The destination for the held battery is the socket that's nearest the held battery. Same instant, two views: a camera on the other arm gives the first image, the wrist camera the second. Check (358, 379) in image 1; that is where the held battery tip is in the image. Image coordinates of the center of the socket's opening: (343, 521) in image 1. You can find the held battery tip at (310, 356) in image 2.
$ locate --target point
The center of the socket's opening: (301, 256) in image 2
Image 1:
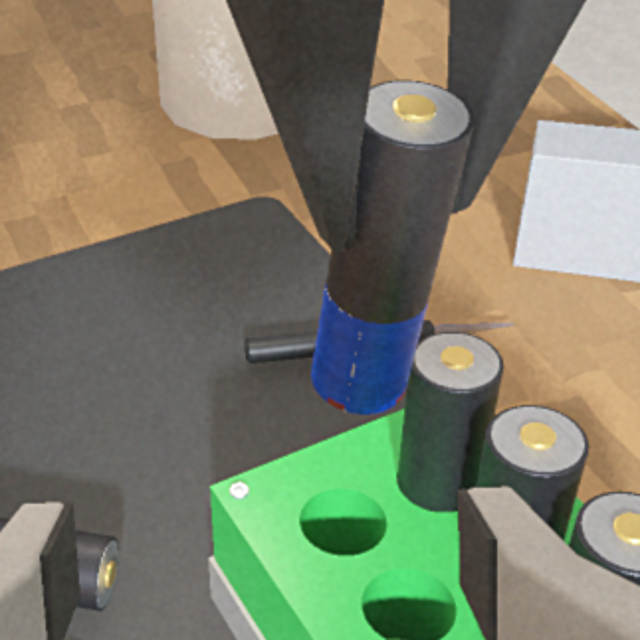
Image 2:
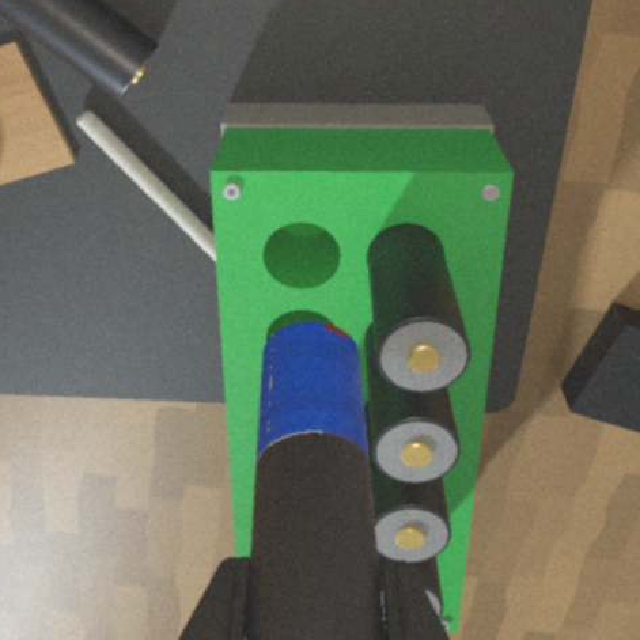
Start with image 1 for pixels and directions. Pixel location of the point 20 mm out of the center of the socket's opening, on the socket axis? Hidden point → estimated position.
(346, 466)

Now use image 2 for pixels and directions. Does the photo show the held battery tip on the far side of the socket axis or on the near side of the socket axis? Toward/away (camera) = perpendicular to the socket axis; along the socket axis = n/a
near side

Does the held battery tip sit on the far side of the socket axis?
no

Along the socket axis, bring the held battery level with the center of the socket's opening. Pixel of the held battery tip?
(314, 248)

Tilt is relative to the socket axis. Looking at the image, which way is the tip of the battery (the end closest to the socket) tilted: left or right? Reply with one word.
left

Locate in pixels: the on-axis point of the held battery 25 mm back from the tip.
(312, 456)

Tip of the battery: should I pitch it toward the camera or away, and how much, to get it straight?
Away, 6°

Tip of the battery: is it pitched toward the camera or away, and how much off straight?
Toward, 6°

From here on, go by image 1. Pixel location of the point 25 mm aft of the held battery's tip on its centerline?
(375, 297)

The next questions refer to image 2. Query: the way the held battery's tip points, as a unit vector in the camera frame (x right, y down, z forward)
[-0.02, -0.50, 0.86]

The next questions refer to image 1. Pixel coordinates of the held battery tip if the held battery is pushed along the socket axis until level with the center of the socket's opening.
(349, 509)
